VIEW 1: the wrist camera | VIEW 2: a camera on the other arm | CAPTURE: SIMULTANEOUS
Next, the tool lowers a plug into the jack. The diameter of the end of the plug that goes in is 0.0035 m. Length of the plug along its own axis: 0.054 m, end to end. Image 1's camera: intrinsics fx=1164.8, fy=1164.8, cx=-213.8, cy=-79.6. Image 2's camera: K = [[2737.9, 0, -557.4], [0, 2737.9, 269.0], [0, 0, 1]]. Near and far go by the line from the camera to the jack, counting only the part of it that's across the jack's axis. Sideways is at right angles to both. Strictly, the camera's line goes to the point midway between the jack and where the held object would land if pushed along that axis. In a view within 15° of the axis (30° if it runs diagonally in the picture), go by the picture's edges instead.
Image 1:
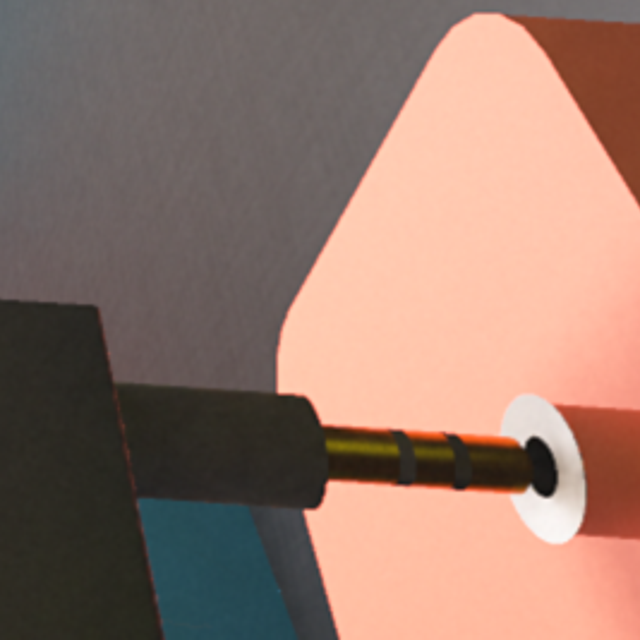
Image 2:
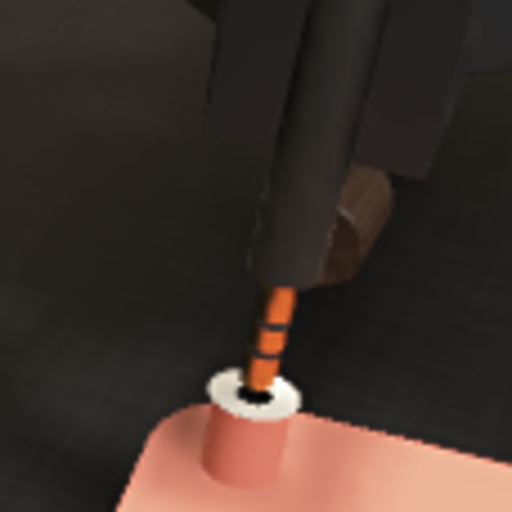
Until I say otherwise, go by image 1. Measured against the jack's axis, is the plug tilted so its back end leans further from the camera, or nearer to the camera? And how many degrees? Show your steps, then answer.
If it were straight, the plug would be seen about 60° from end-on
It's seen about 62° from end-on
Its back end leans 62 - 60 = 2° further from the camera, so its leading end points nearer to the camera
Answer: 2 degrees further
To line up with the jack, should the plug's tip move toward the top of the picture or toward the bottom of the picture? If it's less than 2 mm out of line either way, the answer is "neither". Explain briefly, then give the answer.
Leading end at x=522, y=466, jack at x=540, y=466
Gap along the axis ≈ 1.2 mm
Pushed straight in, it lands at x=541, y=467
Its miss has a component of 0.6 px toward the bottom of the picture
Scale that way ≈ 16.89 px/mm
Offset = 0.6 / 16.89 = 0.0 mm
Answer: neither
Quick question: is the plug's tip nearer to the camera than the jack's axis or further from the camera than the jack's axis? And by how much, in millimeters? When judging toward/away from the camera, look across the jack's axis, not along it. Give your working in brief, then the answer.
Image 1: leading end at x=522, y=466, jack at x=540, y=466
Image 2: leading end at x=255, y=384, jack at x=254, y=395
Let g be the gap along the axis, d the offset away from image 1's camera, and s the offset downward in image 1
s ≈ 0.0 mm
In image 1 it looks 1.0 mm out along the axis: 0.86 g + 0.51 d = 1.0
In image 2 it looks -0.1 mm across the axis (right is positive): 0.84 d + 0.54 s = -0.1
Solving: g = 1.2 mm, d = -0.1 mm
Answer: 0.1 mm nearer
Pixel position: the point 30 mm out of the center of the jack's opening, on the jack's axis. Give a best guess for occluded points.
x=86, y=435
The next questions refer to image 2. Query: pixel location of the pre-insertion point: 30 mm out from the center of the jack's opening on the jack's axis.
x=307, y=138
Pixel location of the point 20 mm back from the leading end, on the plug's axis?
x=296, y=218
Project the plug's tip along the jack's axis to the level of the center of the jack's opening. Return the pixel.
x=253, y=394
